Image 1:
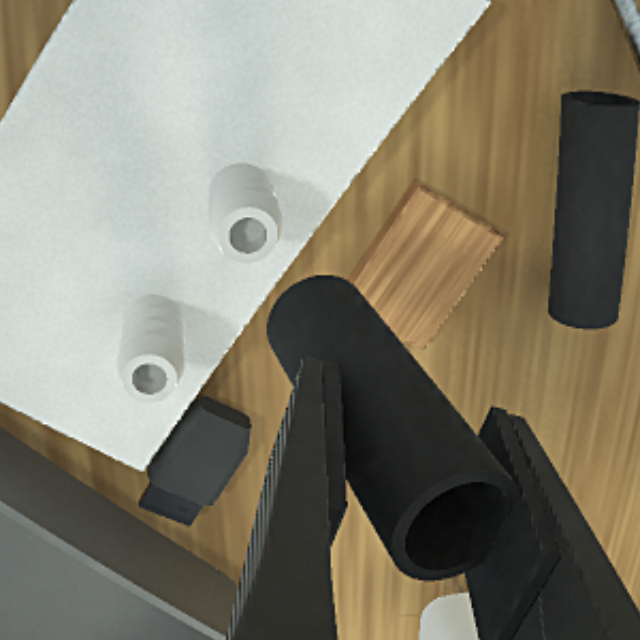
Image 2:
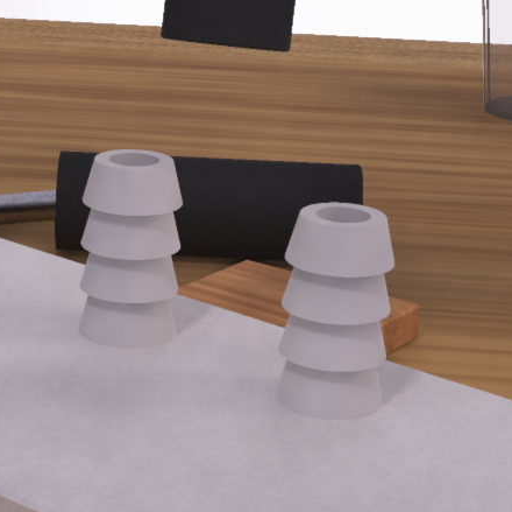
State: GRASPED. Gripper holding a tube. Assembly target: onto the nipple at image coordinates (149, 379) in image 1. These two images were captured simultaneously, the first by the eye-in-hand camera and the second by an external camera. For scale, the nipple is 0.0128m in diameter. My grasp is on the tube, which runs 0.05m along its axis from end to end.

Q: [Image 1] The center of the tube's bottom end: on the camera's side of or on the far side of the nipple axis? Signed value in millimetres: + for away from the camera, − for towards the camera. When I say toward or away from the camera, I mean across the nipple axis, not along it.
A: -15

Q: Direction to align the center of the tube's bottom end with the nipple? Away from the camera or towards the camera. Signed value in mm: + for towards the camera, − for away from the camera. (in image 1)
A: -15

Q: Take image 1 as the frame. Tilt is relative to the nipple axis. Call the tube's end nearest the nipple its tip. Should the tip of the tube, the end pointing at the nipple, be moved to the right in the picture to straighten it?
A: Yes

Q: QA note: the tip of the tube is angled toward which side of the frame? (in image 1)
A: Left

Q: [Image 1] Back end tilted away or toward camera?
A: away

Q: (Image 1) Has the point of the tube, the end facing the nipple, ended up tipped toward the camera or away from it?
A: Toward the camera

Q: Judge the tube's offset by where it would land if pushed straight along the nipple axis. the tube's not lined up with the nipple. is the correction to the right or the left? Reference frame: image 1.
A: to the left

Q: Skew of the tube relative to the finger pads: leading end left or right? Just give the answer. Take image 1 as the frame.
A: left
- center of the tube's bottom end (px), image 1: [316, 321]
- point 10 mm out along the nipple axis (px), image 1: [147, 408]
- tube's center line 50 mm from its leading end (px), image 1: [456, 525]
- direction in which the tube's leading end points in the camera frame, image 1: [-0.35, -0.54, 0.76]
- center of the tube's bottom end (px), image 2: [224, 45]
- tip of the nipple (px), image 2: [343, 214]
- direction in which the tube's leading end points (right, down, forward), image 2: [-0.11, 0.98, 0.17]
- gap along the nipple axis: 13 mm
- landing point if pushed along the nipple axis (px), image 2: [219, 145]
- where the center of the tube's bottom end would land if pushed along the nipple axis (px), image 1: [306, 288]

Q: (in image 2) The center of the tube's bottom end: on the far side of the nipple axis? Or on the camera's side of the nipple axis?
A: far side
